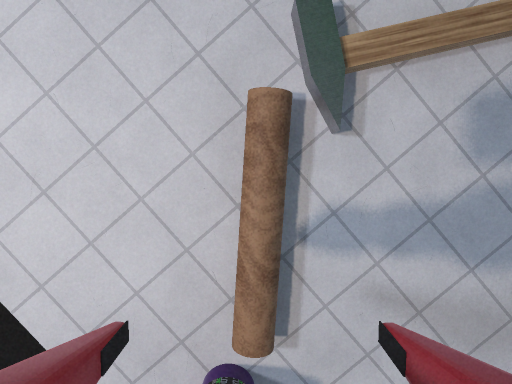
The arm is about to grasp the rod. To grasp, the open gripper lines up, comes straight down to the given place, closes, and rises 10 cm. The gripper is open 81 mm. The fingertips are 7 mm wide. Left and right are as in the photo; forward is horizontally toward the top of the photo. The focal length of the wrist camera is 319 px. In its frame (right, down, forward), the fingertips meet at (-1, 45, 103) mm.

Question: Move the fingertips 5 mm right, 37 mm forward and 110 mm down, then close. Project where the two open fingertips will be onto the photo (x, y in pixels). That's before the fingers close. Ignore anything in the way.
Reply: (199, 191) and (322, 192)

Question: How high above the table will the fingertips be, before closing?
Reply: 9 mm

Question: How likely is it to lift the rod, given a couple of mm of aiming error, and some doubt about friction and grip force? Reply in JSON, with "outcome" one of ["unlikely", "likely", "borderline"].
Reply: {"outcome": "likely"}

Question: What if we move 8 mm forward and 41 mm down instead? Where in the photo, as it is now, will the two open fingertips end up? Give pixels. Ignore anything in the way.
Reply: (163, 267) and (344, 268)

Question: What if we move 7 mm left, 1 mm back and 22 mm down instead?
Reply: (132, 306) and (339, 306)

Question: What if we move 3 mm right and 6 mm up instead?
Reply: (131, 340) and (396, 341)
